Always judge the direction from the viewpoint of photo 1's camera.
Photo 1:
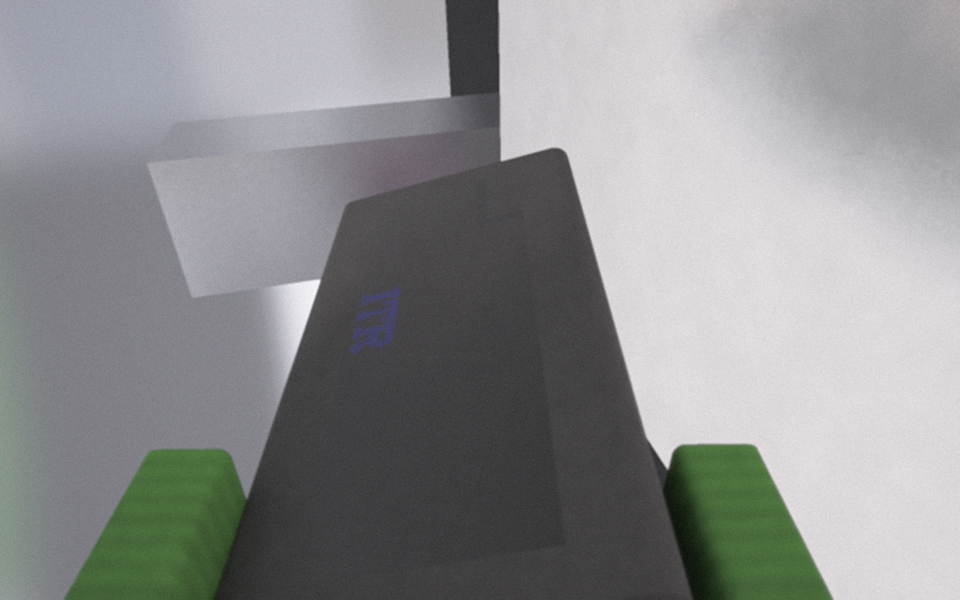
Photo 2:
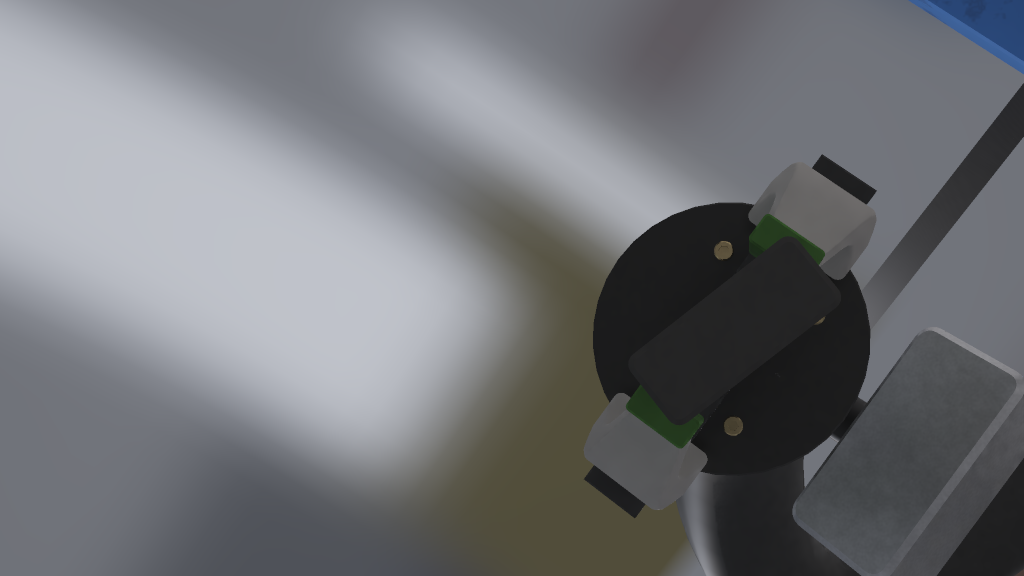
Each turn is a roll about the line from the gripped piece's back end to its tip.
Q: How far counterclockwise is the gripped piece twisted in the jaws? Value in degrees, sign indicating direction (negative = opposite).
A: +16
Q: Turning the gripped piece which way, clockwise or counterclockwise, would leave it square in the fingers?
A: clockwise
